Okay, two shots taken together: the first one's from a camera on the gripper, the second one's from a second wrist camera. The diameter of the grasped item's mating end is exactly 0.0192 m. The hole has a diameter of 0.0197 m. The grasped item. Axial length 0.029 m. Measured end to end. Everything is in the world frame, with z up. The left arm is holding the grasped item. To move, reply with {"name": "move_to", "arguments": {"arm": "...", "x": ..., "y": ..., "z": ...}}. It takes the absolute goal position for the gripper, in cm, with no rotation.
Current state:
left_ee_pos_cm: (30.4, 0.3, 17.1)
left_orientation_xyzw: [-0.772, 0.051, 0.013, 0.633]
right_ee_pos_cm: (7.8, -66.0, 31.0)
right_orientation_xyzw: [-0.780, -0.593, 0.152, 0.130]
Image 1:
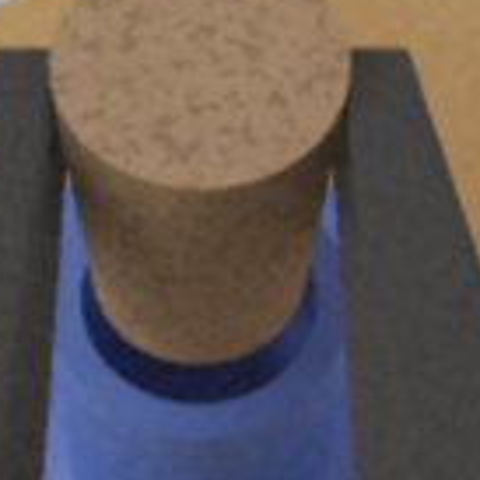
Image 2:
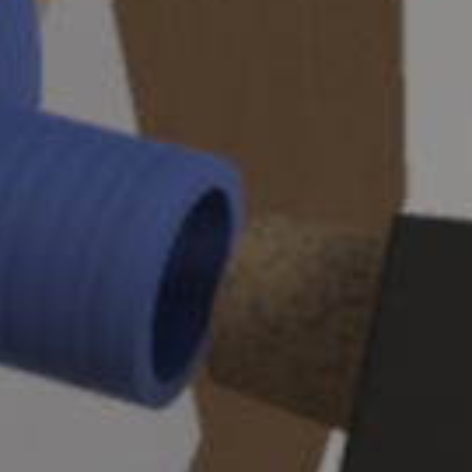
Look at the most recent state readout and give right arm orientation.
[-0.780, -0.593, 0.152, 0.130]
